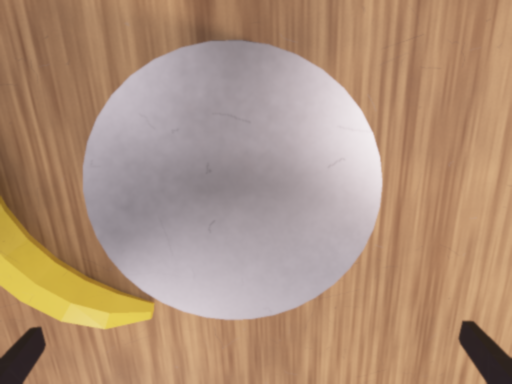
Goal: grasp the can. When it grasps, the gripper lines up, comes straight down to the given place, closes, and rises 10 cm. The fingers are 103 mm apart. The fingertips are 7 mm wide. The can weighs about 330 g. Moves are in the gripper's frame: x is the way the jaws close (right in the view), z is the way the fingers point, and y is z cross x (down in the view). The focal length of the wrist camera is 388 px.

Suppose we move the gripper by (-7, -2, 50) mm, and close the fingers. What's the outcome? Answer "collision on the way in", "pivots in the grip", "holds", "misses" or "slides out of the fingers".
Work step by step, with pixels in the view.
Open fingertips: (91, 234) and (374, 230)
Their height above the table: 76 mm
Way in: clear.
The fingers overlap it by 46 mm from their tips.
They meet a corner or a slope.
That's too steep for friction to hold.
Answer: slides out of the fingers
